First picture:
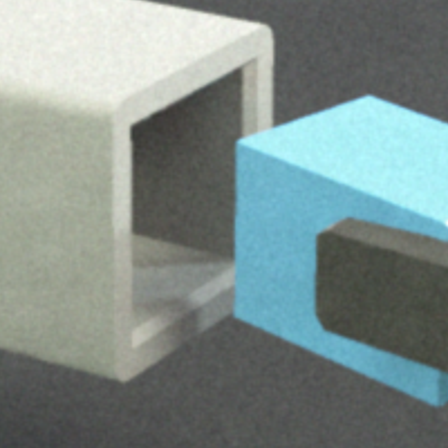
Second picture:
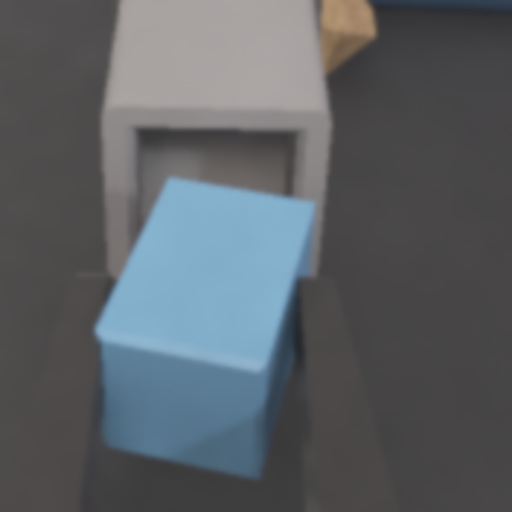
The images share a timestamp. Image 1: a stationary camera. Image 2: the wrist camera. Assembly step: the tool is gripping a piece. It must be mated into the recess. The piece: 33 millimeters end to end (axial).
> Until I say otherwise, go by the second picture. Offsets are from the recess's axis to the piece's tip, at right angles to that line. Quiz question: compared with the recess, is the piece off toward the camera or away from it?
Toward it

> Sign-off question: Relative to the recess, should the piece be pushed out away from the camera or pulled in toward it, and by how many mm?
Out away from the camera, 0.6 mm

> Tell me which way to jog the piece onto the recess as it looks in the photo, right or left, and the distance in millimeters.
Left, 3.9 millimeters

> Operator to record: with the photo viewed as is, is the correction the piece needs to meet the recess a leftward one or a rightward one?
Leftward

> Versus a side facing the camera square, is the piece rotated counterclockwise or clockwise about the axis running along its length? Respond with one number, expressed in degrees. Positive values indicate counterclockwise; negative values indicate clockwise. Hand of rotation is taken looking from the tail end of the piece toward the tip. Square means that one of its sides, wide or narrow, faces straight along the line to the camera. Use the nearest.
+14

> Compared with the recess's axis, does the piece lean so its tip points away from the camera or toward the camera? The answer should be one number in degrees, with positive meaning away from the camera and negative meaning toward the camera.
0

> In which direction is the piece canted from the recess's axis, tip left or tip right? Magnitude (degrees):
14° right
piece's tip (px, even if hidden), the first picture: [296, 202]
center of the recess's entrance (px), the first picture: [196, 200]
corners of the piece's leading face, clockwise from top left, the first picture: [236, 144], [357, 103], [353, 257], [234, 303]
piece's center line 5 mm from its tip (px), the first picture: [327, 215]
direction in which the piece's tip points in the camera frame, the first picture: [-0.69, -0.23, 0.69]
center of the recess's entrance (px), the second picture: [214, 200]
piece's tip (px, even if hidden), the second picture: [240, 243]
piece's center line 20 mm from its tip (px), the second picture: [205, 337]
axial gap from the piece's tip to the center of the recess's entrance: 11.3 mm
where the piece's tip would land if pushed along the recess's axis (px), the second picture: [239, 197]
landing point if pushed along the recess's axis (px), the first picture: [213, 183]
